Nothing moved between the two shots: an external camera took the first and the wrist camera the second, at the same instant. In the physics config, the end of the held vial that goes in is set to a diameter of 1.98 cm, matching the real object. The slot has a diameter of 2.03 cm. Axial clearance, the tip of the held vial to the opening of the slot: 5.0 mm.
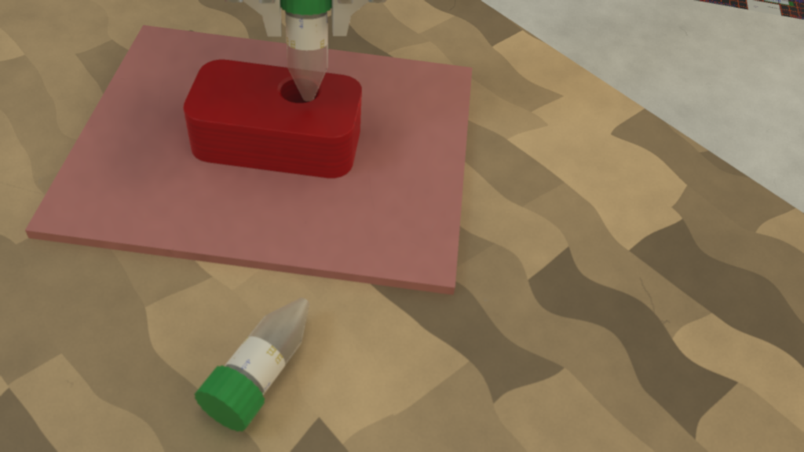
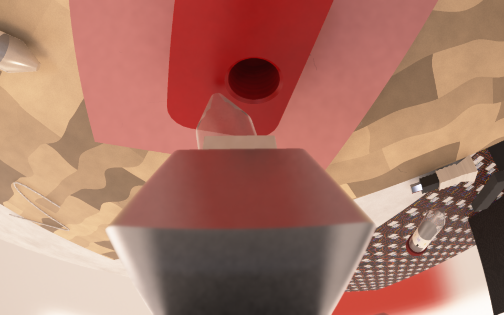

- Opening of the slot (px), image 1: [299, 88]
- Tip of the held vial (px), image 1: [308, 99]
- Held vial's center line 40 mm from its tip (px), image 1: [306, 23]
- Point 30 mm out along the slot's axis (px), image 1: [297, 41]
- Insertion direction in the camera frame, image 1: [-0.07, 0.65, 0.76]
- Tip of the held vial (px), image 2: [216, 97]
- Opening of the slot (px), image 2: [254, 81]
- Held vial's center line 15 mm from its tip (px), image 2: [223, 124]
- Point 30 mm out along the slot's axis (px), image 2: [254, 138]
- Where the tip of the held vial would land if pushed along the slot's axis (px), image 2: [218, 90]
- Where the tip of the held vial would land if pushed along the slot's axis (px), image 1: [308, 106]
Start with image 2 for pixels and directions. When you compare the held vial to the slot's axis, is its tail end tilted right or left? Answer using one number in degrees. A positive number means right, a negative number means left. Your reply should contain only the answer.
+14
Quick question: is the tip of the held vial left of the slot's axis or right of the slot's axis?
Left
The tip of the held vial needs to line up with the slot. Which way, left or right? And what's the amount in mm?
Right, 13.9 mm
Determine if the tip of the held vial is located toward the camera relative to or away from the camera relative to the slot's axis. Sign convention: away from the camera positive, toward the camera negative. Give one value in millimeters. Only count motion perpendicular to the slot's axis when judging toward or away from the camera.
+5.2
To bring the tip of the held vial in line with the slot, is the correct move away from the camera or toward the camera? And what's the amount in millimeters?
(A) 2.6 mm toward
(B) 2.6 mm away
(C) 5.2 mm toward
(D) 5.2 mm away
C
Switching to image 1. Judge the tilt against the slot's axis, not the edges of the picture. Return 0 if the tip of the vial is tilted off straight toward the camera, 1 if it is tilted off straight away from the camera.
0
